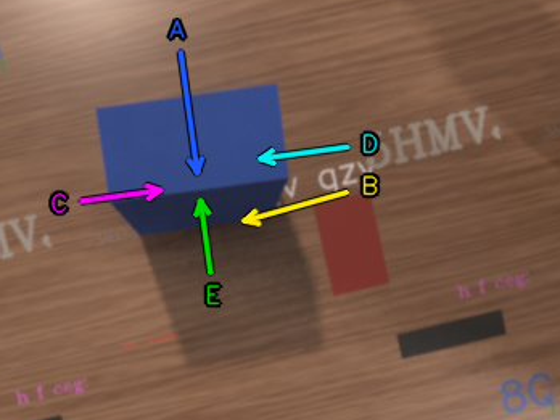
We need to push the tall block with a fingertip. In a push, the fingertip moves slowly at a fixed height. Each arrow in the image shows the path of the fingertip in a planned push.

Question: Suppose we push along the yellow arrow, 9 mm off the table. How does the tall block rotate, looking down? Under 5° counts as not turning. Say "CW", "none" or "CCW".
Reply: CW
